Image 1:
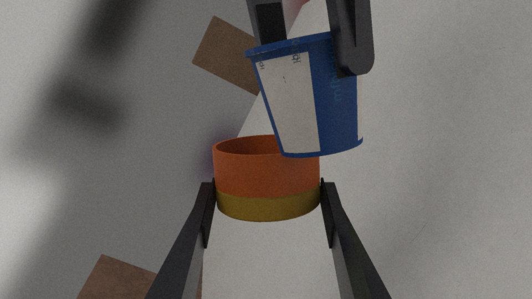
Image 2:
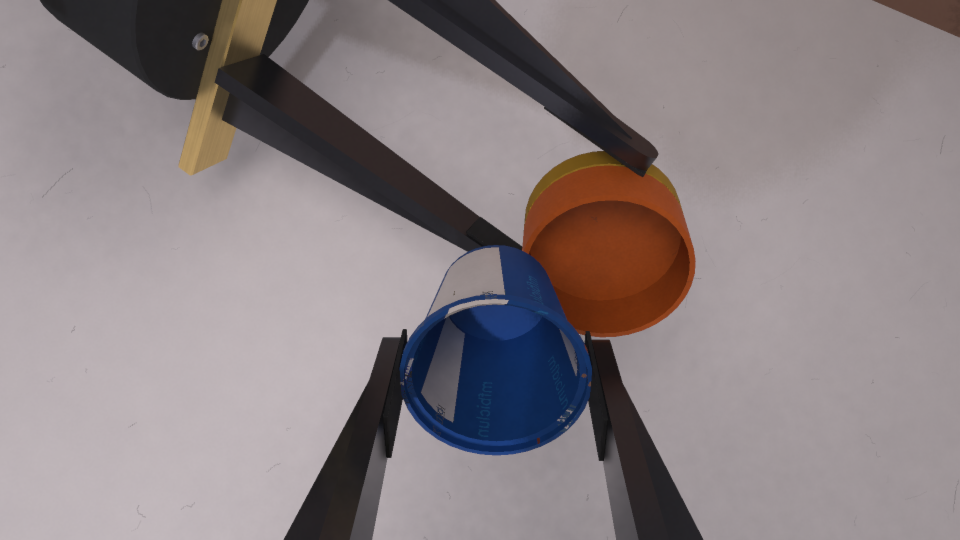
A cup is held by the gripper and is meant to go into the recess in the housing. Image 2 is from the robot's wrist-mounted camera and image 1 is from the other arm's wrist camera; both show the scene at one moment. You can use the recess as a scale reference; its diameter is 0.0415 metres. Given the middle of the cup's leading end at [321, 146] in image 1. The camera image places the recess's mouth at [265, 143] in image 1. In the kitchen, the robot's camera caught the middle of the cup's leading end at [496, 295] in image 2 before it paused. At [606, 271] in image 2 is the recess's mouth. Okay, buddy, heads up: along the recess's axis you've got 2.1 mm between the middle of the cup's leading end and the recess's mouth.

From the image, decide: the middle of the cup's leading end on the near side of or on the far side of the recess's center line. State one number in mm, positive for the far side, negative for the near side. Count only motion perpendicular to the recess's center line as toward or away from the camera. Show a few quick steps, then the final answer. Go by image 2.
Image 2: leading end at [496, 295], recess at [606, 271]
Image 1: leading end at [321, 146], recess at [265, 143]
Let g be the gap along the axis, d the offset away from image 2's camera, and s the offset to the right in image 2
s ≈ -28.6 mm
In image 2 it looks 3.5 mm out along the axis: 0.57 g + 0.81 d + 0.11 s = 3.5
In image 1 it looks -2.1 mm out along the axis: 0.98 g + 0.09 d + 0.17 s = -2.1
Solving: g = 2.2 mm, d = 6.7 mm
Answer: 6.7

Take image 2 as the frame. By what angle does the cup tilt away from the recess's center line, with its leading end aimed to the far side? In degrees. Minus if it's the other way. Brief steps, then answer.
Leading end at [496, 295]
30 mm back along its center line: [495, 361]
If it were straight, that would be at [486, 373]
The difference has a component of 11.0 px to the near side
At about 3.27 px/mm, that's 11.0 / 3.27 = 3.4 mm
Its tail end leans asin(3.4 / 30) = 7° that way, so its leading end points to the far side
Answer: 7

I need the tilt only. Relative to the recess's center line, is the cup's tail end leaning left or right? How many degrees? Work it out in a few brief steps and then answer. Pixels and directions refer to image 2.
Leading end at [496, 295]
30 mm back along its center line: [495, 361]
If it were straight, that would be at [486, 373]
The difference has a component of 9.6 px right
At about 4.38 px/mm, that's 9.6 / 4.38 = 2.2 mm
Its tail end leans asin(2.2 / 30) = 4° that way, so its leading end points left
Answer: 4 degrees right

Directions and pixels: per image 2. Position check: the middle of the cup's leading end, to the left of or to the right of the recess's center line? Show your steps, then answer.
Leading end at [496, 295], recess at [606, 271]
Gap along the axis ≈ 2.1 mm
Pushed straight in, it lands at [496, 290]
Its miss has a component of 109.5 px left
Scale that way ≈ 3.83 px/mm
Offset = 109.5 / 3.83 = 28.6 mm
Answer: left
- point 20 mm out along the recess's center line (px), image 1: [263, 95]
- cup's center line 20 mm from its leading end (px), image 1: [312, 91]
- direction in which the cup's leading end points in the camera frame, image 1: [0.18, 0.96, 0.20]
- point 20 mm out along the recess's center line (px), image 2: [611, 319]
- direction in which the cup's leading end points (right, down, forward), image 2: [0.02, -0.47, 0.88]
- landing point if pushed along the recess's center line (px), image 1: [321, 152]
